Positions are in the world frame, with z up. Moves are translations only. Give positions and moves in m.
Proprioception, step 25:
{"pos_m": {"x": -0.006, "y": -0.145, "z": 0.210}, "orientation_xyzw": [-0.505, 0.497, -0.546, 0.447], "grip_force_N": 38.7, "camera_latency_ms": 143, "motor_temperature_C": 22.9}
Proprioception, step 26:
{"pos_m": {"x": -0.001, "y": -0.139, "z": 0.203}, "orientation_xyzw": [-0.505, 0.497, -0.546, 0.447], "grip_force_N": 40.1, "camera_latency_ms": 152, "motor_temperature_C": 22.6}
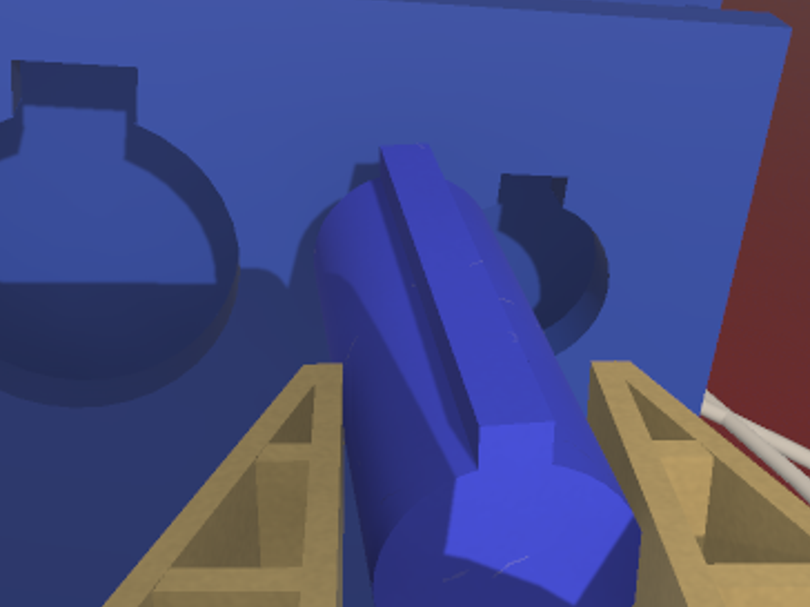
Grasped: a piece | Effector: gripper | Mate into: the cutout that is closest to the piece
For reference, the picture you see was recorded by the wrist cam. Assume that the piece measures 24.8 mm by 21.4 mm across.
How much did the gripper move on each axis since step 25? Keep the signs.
{"x": 0.005, "y": 0.006, "z": -0.007}
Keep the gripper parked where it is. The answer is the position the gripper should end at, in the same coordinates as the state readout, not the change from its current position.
{"x": -0.001, "y": -0.139, "z": 0.203}
